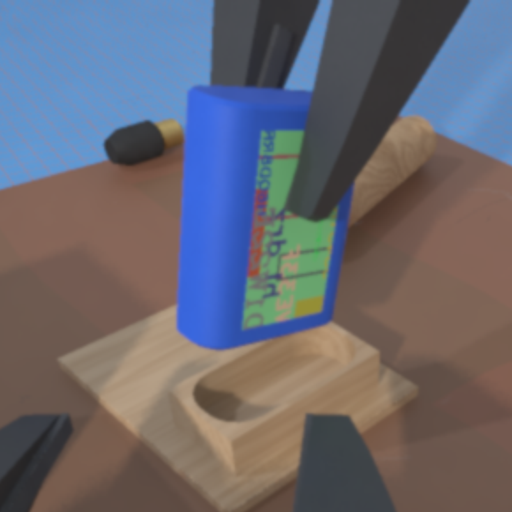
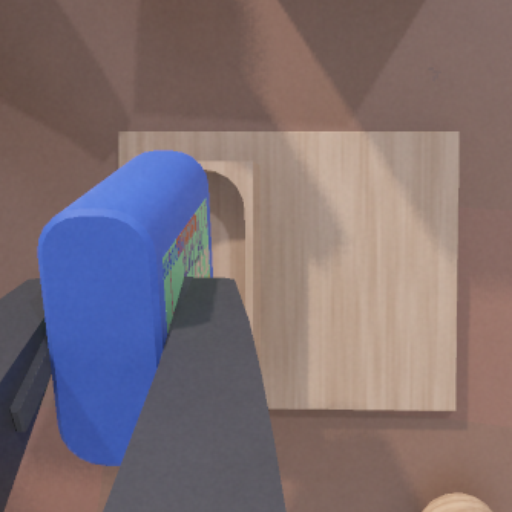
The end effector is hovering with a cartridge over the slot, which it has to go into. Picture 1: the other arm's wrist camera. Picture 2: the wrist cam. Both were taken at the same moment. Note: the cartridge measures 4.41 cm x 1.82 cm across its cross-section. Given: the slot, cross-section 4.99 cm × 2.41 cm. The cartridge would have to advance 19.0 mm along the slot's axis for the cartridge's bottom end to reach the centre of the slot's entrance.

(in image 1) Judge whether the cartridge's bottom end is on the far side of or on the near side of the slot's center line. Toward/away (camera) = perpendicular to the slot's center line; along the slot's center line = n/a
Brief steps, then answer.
Image 1: leading end at (258, 324), slot at (277, 369)
Image 2: leading end at (170, 250), slot at (195, 273)
Let g be the gap along the axis, d the offset away from image 1's camera, and s the offset to the right in image 1
s ≈ -4.0 mm
In image 1 it looks 11.9 mm out along the axis: 0.78 g + 0.62 d + 0.01 s = 11.9
In image 2 it looks 3.9 mm out along the axis: 0.21 g - 0.62 d + 0.76 s = 3.9
Solving: g = 19.1 mm, d = -4.7 mm
=> Near side
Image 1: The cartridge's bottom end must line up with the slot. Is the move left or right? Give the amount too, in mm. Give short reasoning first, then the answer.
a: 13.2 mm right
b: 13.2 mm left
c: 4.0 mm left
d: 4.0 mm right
Leading end at (258, 324), slot at (277, 369)
Gap along the axis ≈ 19.0 mm
Pushed straight in, it lands at (263, 381)
Its miss has a component of 14.6 px left
Scale that way ≈ 3.64 px/mm
Offset = 14.6 / 3.64 = 4.0 mm
=> d
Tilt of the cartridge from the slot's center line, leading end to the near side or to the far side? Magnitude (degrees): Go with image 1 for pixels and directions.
Near side, 10°
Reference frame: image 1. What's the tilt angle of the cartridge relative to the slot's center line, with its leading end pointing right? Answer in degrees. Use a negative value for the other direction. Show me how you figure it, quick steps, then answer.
Leading end at (258, 324)
50 mm back along its center line: (280, 120)
If it were straight, that would be at (240, 129)
The difference has a component of 41.7 px right
At about 4.64 px/mm, that's 41.7 / 4.64 = 9.0 mm
Its back end leans asin(9.0 / 50) = 10° that way, so its leading end points left
=> -10
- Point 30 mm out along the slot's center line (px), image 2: (164, 281)
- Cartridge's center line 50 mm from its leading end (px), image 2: (111, 334)
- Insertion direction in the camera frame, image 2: [0.03, -0.07, 1.00]
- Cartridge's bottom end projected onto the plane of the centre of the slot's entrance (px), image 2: (189, 248)
